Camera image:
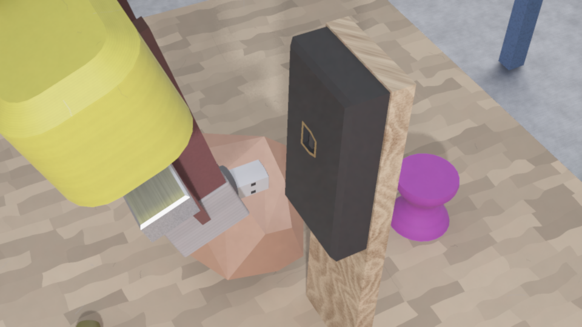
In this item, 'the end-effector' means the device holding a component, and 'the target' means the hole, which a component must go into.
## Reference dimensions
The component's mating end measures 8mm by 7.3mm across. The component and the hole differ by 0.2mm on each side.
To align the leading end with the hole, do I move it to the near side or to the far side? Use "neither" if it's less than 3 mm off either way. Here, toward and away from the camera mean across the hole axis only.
neither
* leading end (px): (264, 175)
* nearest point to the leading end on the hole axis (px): (259, 158)

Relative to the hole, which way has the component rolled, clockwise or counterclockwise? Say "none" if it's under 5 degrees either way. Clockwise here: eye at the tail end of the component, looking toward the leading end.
none

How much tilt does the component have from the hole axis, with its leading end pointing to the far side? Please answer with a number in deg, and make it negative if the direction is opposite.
0

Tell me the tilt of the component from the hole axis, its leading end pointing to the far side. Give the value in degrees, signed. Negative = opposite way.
0
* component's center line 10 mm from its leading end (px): (236, 185)
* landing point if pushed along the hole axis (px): (313, 157)
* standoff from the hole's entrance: 18 mm

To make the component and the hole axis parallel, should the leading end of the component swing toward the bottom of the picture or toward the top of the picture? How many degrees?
0 degrees
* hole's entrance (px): (308, 140)
